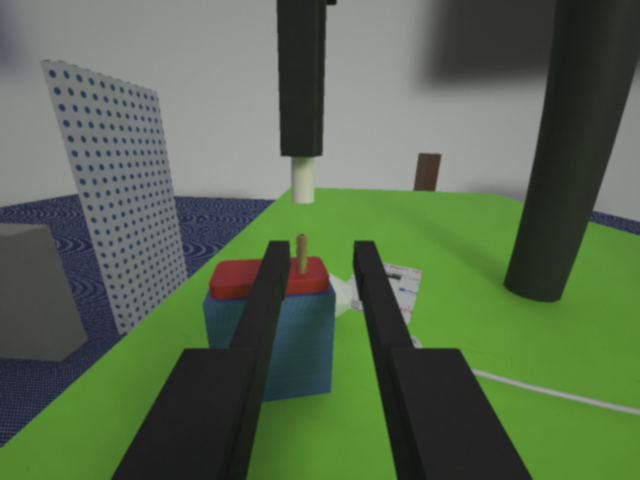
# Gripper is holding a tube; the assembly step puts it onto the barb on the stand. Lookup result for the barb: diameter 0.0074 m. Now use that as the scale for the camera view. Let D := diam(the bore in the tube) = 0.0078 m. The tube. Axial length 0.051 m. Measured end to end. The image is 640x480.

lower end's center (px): (302, 201)
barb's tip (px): (301, 235)
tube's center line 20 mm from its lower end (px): (302, 165)
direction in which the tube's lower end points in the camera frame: [-0.03, 0.94, 0.35]
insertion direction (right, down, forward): [-0.03, 0.94, 0.35]
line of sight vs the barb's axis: 72°
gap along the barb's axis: 19.6 mm
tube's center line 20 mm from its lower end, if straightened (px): (302, 165)
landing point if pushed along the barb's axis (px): (302, 233)

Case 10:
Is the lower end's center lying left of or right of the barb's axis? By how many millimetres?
right, 0.5 mm

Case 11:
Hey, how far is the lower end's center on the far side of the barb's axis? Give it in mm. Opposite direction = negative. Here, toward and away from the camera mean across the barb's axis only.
2.1

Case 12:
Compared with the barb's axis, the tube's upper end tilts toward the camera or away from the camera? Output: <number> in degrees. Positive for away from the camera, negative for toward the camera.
0
